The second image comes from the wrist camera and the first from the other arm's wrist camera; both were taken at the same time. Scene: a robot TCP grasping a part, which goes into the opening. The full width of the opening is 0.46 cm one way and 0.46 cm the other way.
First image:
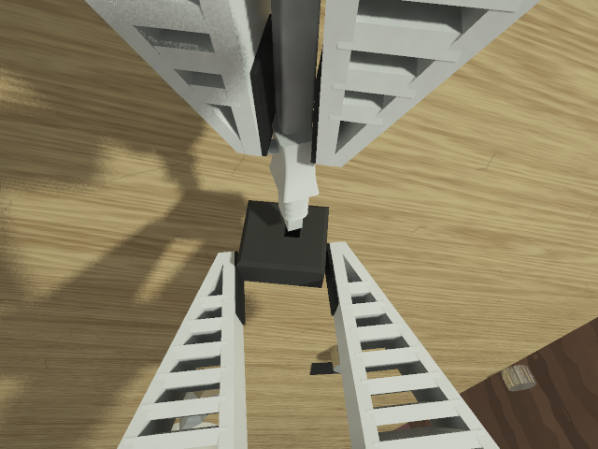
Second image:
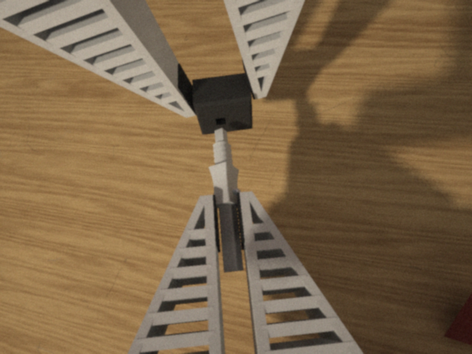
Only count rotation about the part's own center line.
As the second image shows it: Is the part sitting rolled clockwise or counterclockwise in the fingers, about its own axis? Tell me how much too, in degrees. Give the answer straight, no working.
counterclockwise, 28 degrees

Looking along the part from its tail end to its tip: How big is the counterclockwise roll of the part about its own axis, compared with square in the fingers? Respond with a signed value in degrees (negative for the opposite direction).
+28

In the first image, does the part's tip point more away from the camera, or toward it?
away
